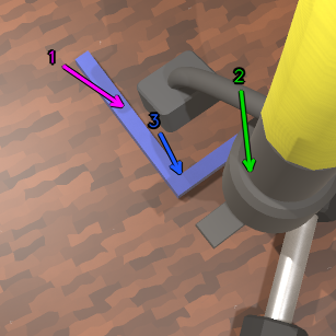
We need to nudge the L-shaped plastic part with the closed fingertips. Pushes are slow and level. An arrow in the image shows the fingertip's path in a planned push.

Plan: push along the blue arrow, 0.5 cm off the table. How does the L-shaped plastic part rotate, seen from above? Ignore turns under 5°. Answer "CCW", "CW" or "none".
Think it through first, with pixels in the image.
The push goes from [160, 134] to [179, 172].
In the image, it goes mostly down.
The center of mass is at [159, 134].
The push's line passes through the center of mass.
Pushing down, through the center of mass, slides it with almost no turn.
Answer: none
